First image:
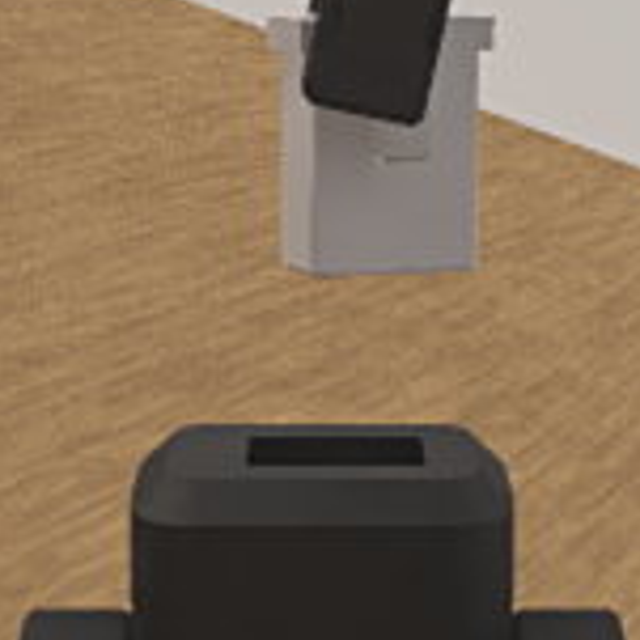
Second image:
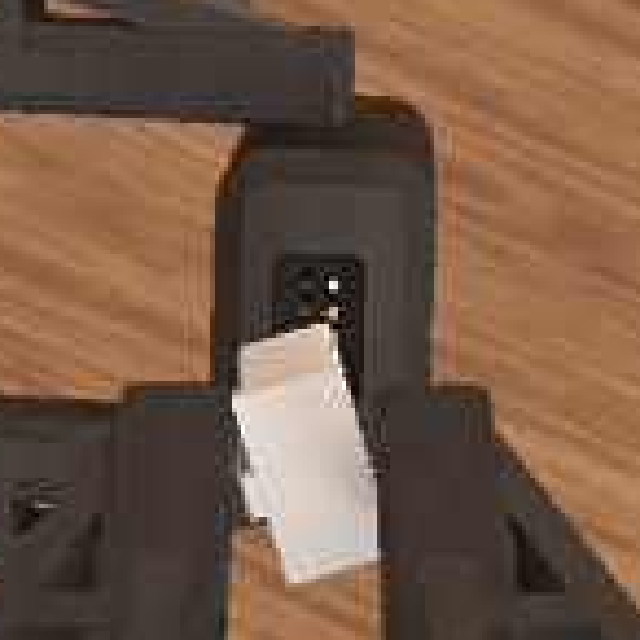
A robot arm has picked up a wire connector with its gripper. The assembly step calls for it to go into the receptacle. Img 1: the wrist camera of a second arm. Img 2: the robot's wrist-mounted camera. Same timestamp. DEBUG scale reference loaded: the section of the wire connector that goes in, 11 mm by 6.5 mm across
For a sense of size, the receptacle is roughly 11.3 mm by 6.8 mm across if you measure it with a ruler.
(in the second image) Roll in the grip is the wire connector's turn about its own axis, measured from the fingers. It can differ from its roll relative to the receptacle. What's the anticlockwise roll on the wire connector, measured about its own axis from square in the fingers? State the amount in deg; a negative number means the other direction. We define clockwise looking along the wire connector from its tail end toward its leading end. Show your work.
Across its leading end, its midline runs from (259, 422) to (350, 395)
Square in the fingers, that would run from (257, 409) to (352, 408)
So it's rolled about 17° anticlockwise
Answer: +17

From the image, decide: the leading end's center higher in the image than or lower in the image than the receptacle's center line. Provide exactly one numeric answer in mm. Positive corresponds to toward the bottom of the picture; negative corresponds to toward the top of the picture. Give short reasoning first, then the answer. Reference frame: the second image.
Leading end at (304, 408), receptacle at (317, 329)
Gap along the axis ≈ 12.1 mm
Pushed straight in, it lands at (312, 365)
Its miss has a component of 35.8 px toward the bottom of the picture
Scale that way ≈ 13.31 px/mm
Offset = 35.8 / 13.31 = 2.7 mm
Answer: +2.7

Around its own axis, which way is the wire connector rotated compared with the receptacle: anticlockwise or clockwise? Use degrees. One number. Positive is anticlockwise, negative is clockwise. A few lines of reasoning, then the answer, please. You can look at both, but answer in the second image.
Across its leading end, its midline runs from (259, 422) to (350, 395)
Matched to the receptacle, that would run from (257, 407) to (352, 409)
So it's rolled about 18° anticlockwise
Answer: +18

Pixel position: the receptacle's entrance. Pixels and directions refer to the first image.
(335, 451)

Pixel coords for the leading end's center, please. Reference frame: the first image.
(378, 268)

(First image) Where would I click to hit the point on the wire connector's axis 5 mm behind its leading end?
(379, 189)

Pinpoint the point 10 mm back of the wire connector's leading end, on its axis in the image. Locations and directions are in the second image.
(310, 450)

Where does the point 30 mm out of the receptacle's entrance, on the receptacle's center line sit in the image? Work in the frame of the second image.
(298, 443)

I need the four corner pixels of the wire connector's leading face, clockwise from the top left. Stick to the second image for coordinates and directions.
(236, 347), (327, 320), (372, 469), (282, 496)

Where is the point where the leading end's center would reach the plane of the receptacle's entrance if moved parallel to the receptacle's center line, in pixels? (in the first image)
(377, 452)

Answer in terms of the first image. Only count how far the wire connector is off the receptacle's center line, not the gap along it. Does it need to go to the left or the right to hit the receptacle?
left

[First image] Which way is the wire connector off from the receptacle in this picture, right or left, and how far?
Right, 2.7 mm
